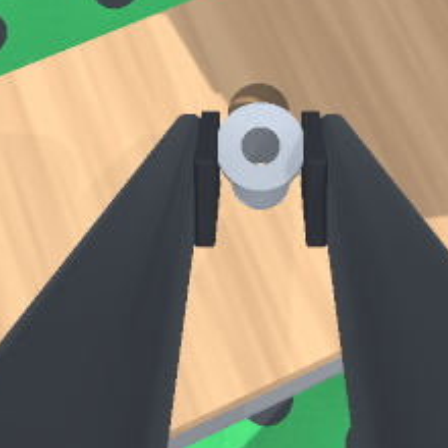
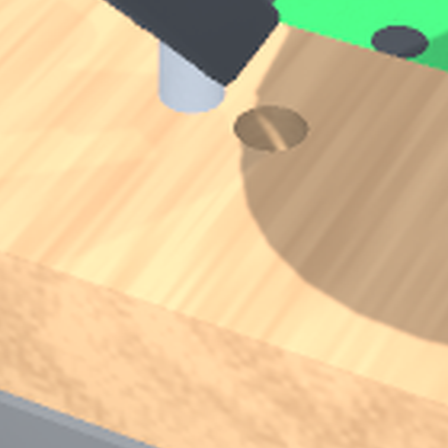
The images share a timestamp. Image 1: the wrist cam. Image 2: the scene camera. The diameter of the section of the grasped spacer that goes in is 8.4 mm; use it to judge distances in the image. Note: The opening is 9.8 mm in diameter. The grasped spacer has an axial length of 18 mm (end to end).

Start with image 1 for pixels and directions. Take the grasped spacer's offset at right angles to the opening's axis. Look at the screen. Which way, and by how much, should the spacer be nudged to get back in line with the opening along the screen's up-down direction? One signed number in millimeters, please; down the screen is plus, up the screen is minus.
-14 mm
